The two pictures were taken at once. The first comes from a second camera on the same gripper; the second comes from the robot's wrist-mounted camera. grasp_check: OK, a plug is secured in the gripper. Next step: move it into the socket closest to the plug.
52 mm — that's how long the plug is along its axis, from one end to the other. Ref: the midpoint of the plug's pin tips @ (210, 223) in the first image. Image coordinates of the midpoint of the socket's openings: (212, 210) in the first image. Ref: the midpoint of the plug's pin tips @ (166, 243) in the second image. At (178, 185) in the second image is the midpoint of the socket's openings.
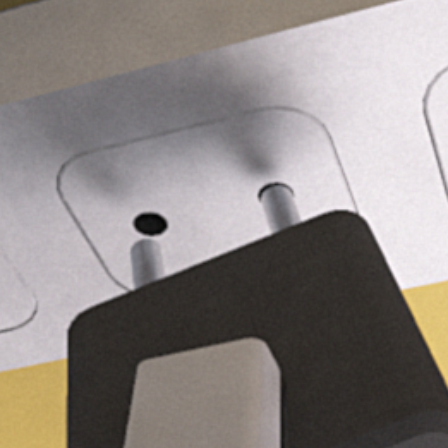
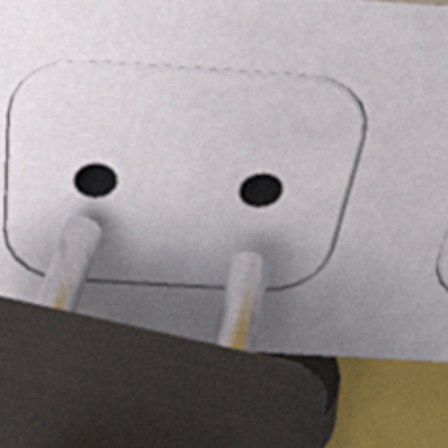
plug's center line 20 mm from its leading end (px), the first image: (232, 318)
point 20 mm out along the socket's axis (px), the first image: (205, 322)
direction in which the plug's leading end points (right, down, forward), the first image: [-0.18, -0.45, 0.88]
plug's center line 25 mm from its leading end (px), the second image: (115, 432)
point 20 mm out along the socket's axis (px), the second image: (190, 309)
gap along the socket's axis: 6.2 mm
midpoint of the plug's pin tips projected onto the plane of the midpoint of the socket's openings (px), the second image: (163, 208)
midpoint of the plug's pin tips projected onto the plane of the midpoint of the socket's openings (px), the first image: (212, 191)
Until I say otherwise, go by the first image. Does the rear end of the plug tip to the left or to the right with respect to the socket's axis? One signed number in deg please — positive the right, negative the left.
9
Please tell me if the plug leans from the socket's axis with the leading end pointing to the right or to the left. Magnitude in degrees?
left, 9°
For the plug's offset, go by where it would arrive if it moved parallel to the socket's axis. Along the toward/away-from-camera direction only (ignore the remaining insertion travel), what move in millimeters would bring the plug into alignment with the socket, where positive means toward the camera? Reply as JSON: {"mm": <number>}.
{"mm": -3.7}
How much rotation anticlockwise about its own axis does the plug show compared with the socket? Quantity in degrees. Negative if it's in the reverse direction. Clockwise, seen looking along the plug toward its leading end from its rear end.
1
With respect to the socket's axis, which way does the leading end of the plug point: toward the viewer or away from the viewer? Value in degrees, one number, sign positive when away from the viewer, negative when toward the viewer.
12
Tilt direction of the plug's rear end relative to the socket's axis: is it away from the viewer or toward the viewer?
toward
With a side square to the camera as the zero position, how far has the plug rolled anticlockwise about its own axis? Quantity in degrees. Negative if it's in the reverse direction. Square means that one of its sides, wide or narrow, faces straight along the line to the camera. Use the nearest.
10
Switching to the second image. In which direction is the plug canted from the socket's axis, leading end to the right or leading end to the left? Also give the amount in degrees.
right, 14°
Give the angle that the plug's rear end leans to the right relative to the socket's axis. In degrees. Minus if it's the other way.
-14
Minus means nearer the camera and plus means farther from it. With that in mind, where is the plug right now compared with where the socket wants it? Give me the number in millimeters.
+3.2 mm
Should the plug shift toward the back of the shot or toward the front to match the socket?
Toward the front
